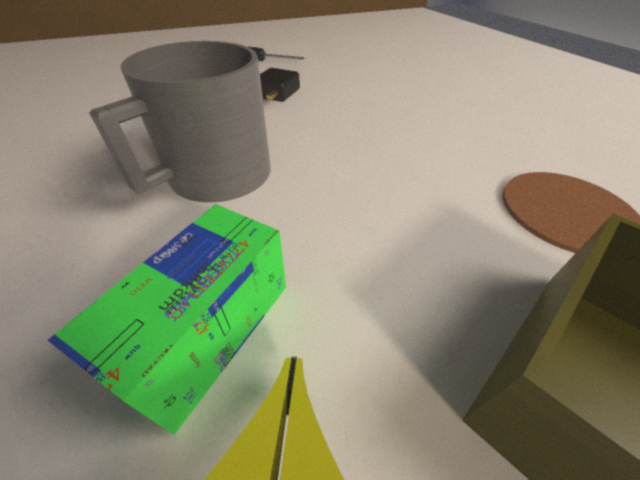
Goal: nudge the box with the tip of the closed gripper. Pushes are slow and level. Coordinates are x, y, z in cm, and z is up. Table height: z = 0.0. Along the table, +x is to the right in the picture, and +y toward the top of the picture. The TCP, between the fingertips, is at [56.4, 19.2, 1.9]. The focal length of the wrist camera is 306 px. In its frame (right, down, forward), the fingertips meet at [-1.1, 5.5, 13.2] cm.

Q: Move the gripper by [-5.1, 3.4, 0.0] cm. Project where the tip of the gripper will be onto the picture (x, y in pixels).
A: [196, 300]

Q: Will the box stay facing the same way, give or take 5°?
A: No
